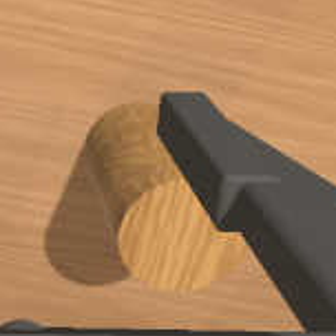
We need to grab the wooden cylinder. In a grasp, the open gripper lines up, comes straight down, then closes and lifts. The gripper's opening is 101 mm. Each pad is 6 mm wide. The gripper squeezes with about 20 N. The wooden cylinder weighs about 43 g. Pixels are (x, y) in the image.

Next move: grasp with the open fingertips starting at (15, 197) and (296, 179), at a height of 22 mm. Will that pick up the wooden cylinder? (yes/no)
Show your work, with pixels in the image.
Way in: clear.
The fingers overlap it by 29 mm from their tips.
Width at the pads: 41 mm
Once gripped, the pads press on it head-on.
Weight: about 43 g
Center of mass: (158, 188), 3 mm horizontally from the middle of where it's gripped
The pads can hold that.
Answer: yes
